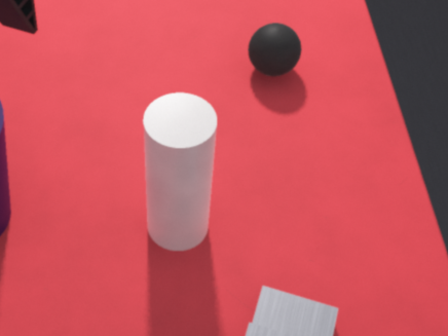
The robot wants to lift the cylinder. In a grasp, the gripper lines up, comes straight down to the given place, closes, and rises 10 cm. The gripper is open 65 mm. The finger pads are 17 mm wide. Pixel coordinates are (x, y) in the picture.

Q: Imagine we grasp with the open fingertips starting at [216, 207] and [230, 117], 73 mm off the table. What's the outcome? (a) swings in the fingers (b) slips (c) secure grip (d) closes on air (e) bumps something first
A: b
